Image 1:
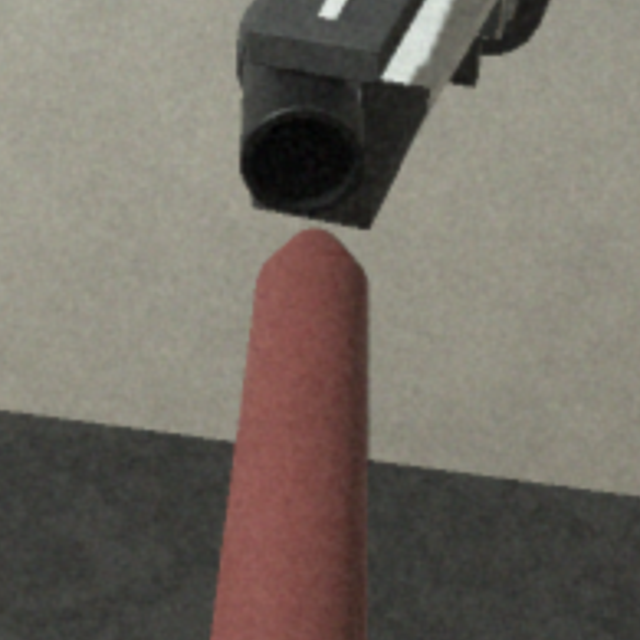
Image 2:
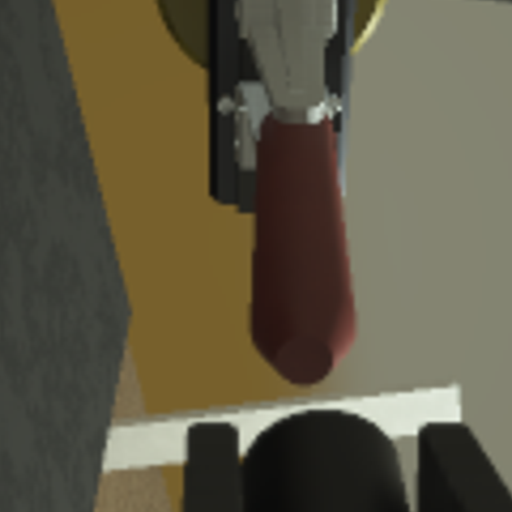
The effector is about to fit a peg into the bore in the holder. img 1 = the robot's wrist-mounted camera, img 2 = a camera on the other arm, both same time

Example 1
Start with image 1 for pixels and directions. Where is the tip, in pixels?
[315, 252]
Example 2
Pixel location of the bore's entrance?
[302, 164]
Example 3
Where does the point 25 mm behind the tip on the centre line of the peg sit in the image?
[308, 351]
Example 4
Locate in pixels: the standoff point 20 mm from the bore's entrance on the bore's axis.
[304, 233]
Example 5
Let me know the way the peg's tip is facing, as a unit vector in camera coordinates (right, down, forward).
[0.06, -0.68, 0.73]
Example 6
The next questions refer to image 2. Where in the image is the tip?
[304, 361]
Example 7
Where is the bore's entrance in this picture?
[320, 471]
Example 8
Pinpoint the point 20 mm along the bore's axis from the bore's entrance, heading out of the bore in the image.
[310, 385]
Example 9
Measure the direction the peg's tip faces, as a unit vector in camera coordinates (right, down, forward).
[-0.05, 0.44, -0.90]
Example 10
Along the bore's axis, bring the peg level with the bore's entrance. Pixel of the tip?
[316, 461]
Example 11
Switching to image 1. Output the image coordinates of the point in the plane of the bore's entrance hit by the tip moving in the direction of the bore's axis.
[312, 168]
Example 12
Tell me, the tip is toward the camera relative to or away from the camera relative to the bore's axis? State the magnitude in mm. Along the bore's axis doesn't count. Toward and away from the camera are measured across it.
0.7 mm away
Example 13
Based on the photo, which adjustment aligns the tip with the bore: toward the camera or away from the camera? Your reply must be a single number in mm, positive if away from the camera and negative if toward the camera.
-0.7
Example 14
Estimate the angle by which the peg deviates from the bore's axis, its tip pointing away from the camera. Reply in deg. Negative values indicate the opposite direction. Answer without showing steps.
3
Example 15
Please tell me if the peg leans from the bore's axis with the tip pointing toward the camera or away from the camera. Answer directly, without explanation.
Away
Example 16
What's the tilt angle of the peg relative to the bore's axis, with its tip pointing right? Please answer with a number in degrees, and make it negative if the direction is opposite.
3
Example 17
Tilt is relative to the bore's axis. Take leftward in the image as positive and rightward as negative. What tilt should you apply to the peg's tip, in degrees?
3°
